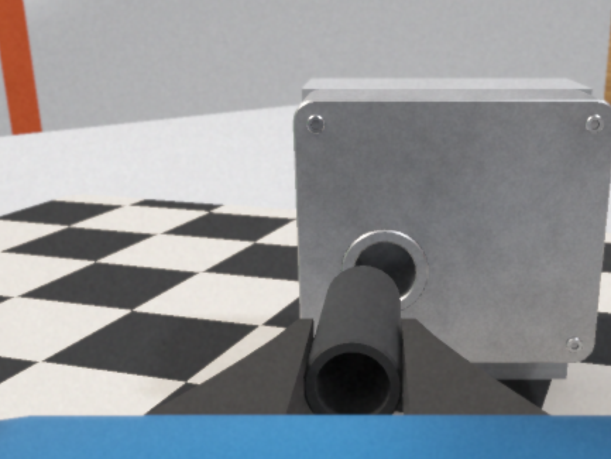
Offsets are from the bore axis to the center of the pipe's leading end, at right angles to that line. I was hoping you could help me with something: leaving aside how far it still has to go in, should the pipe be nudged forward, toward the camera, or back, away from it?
back
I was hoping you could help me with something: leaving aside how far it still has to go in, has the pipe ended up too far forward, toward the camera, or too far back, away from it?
forward
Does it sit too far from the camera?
No.
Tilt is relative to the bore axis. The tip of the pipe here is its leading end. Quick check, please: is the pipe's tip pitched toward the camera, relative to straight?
No
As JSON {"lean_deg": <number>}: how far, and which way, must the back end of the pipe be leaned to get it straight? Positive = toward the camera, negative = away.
{"lean_deg": -3}
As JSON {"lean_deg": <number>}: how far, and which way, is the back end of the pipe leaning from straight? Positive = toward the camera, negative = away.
{"lean_deg": 3}
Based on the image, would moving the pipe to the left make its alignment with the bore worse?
Yes
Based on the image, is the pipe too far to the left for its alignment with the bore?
Yes
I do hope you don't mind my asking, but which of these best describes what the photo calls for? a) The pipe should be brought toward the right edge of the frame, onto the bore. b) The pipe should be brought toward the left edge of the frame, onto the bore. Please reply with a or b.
a
